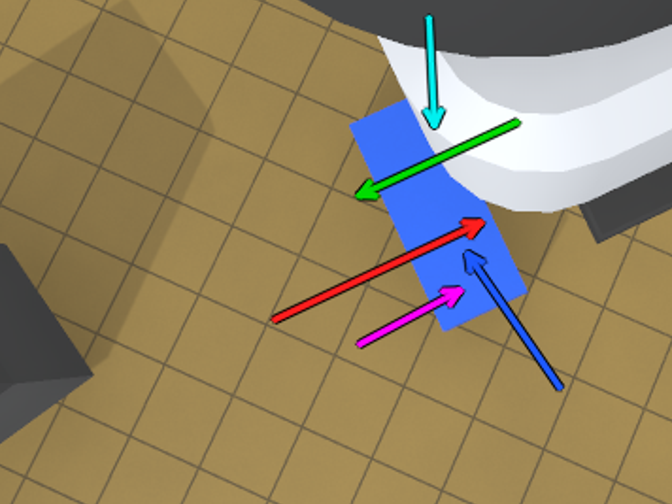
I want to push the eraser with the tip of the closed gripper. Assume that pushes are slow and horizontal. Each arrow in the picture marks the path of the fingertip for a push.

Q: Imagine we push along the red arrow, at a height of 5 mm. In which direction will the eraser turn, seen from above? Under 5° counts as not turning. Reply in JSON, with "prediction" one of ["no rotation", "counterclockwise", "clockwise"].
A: {"prediction": "counterclockwise"}
